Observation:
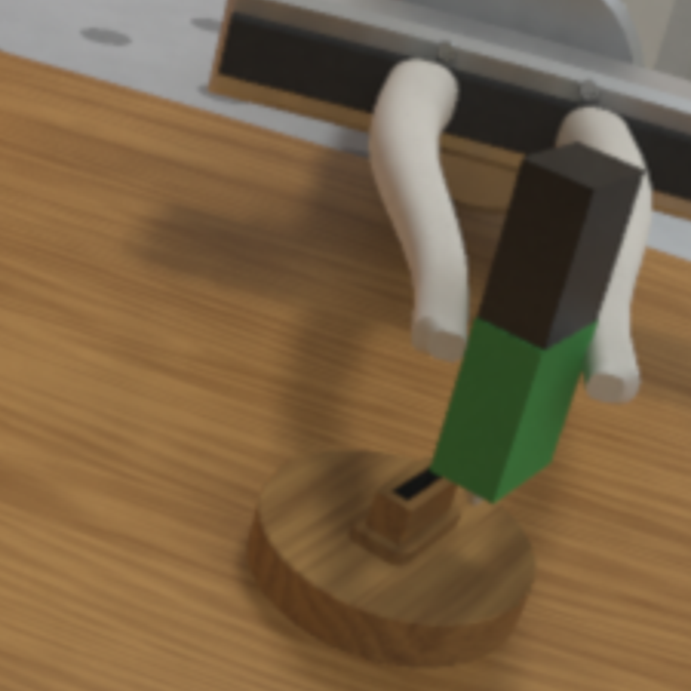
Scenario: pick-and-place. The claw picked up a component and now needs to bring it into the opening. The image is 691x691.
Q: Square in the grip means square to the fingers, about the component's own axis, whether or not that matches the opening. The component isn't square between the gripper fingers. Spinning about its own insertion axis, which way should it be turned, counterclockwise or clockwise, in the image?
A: counterclockwise
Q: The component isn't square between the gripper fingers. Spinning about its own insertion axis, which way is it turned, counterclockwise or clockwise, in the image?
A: clockwise
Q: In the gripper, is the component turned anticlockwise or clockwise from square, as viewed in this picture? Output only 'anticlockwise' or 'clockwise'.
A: clockwise
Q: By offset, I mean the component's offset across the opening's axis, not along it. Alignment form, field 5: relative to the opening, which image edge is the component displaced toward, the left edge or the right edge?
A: Right edge
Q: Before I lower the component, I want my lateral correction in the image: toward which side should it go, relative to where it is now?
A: The left.
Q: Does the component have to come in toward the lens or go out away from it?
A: out
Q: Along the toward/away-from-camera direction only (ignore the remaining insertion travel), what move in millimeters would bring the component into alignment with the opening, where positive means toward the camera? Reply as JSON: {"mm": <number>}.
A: {"mm": -3}
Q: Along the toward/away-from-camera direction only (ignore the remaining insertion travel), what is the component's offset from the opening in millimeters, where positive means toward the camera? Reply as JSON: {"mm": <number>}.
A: {"mm": 3}
